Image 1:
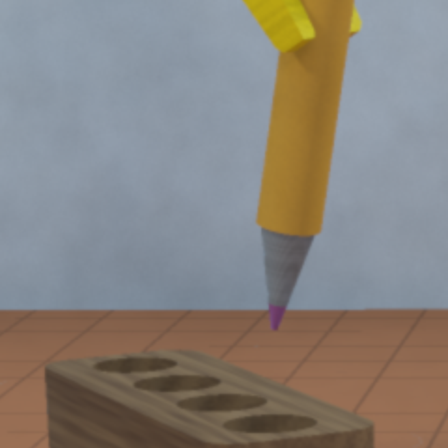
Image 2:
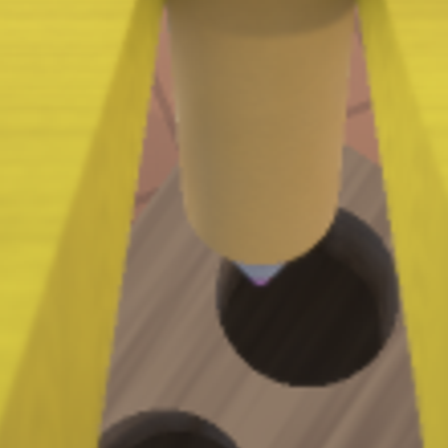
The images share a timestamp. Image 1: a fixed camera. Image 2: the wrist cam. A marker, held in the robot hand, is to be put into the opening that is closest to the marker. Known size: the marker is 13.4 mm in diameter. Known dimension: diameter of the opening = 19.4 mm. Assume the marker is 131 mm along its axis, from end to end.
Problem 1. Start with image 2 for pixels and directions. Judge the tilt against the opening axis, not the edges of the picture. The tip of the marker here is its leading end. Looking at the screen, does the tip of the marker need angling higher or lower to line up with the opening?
Higher

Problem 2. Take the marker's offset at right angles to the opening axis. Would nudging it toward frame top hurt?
No

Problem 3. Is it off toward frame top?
No

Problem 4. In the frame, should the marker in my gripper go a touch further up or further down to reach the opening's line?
up

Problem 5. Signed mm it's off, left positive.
4.9 mm

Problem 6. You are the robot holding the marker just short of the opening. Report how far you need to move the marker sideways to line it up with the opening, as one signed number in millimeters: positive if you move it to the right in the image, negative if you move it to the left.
+4.9 mm
